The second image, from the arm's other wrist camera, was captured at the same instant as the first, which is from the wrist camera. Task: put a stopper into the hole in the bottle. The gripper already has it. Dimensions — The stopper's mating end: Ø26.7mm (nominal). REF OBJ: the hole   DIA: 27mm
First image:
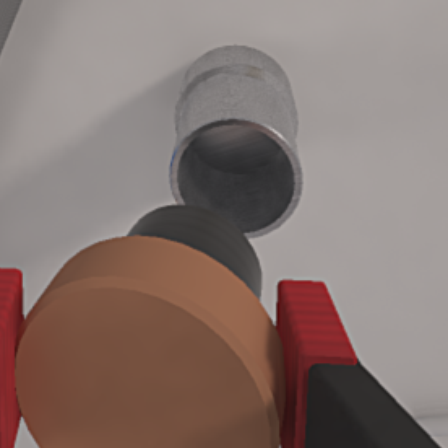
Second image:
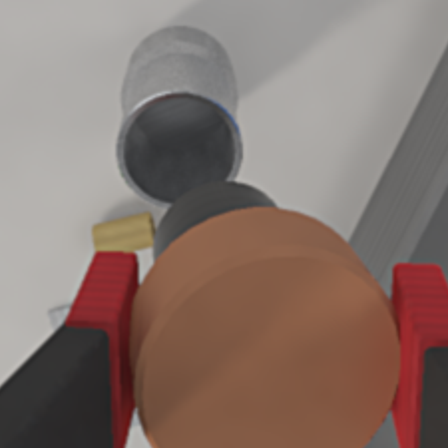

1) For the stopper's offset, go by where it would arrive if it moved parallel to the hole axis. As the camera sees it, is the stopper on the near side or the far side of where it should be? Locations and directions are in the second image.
the far side
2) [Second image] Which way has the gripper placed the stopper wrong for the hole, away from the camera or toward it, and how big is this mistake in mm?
Away from the camera, 1.2 mm.
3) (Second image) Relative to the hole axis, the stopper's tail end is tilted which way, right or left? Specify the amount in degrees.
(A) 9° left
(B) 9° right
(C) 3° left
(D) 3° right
B
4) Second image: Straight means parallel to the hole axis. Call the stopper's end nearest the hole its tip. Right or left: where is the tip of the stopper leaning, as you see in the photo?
left
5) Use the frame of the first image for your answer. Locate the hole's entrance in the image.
[234, 180]
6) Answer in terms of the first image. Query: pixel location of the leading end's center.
[190, 270]
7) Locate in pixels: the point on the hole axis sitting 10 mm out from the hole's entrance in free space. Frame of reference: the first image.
[234, 199]
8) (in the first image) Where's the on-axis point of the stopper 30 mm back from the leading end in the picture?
[145, 382]
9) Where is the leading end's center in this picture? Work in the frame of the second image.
[221, 246]
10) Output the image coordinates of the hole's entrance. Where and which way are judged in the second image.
[179, 152]
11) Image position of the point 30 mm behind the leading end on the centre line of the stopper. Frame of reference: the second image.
[264, 353]
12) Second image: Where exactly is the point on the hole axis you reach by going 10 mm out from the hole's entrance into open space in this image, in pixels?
[179, 169]
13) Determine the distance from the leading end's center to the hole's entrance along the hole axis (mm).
42.1 mm
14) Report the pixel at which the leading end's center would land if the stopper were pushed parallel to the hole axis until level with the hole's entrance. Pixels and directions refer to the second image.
[211, 155]
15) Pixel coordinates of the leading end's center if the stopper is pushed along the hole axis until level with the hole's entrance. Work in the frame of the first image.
[201, 173]
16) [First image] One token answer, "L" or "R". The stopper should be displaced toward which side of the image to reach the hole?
R
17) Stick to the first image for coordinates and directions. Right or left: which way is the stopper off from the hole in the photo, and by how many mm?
Left, 7.7 mm
